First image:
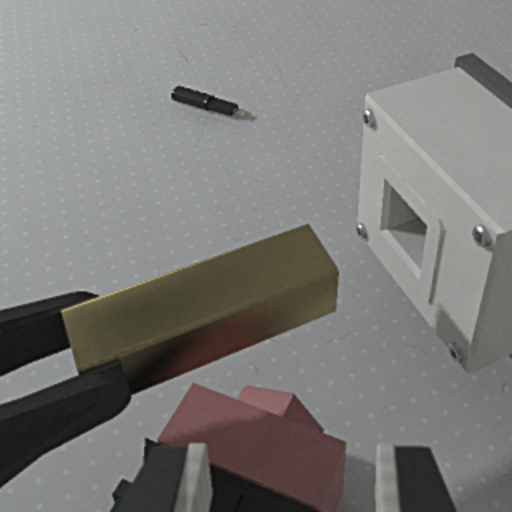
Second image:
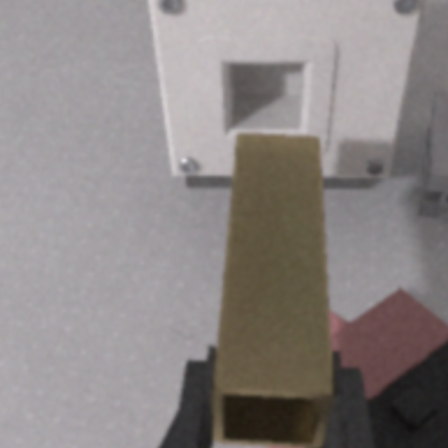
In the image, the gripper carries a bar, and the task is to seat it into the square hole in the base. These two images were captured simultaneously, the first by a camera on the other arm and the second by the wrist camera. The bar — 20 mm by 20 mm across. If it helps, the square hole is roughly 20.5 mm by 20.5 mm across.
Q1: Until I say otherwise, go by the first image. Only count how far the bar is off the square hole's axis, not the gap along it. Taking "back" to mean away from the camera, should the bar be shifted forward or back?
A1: back

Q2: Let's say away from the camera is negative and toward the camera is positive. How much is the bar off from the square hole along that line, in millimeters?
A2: +2.0 mm

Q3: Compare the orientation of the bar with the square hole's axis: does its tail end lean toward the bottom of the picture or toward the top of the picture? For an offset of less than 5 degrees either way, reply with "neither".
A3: neither
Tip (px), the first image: [321, 267]
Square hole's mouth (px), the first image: [401, 228]
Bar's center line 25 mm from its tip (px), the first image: [241, 297]
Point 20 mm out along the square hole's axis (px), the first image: [345, 250]
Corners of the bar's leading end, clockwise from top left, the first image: [307, 221], [339, 269], [336, 313], [306, 265]
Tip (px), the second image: [275, 168]
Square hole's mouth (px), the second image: [265, 101]
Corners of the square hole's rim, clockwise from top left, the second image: [227, 67], [305, 67], [300, 133], [230, 132]
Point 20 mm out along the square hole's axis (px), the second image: [264, 145]
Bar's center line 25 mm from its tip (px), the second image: [274, 239]
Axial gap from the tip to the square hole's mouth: 29.8 mm
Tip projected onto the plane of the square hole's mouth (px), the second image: [276, 101]
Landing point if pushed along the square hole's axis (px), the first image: [407, 234]
